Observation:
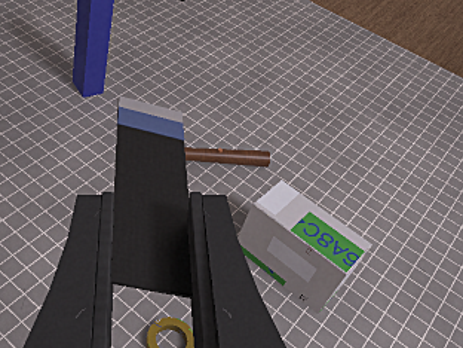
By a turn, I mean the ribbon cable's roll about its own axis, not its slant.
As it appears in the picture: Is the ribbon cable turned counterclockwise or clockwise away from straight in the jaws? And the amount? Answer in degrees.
Clockwise, 18°
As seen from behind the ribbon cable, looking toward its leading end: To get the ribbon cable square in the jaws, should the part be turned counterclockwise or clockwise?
Counterclockwise
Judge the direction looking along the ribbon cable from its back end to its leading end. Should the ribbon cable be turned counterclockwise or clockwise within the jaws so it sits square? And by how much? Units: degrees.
Counterclockwise, 18°
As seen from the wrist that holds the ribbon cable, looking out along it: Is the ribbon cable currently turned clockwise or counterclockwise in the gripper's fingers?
Clockwise
